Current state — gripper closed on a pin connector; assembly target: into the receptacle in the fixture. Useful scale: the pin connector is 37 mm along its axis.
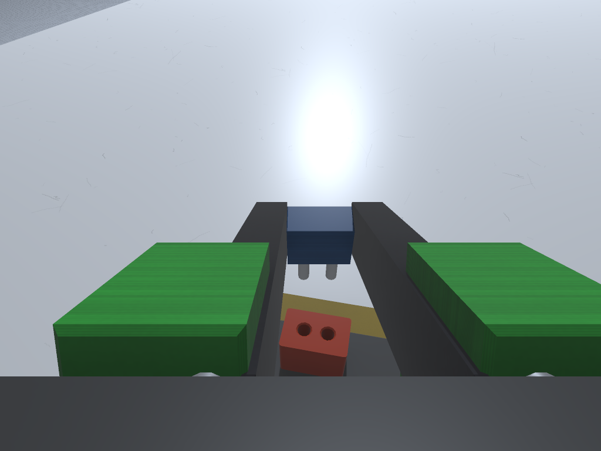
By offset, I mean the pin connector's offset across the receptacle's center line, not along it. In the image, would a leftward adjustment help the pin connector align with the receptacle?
No
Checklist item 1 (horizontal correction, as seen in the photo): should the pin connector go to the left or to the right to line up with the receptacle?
Right
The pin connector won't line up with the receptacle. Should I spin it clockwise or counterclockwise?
Spin it 11° clockwise.
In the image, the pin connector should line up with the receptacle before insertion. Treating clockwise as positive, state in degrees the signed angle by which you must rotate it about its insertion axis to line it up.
+11°
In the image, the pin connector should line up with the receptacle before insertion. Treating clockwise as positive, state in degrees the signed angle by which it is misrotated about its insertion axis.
-11°
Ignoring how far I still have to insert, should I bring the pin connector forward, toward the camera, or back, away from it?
I should bring it forward.
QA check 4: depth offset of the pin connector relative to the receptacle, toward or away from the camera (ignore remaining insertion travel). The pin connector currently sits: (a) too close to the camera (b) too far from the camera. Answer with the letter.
b
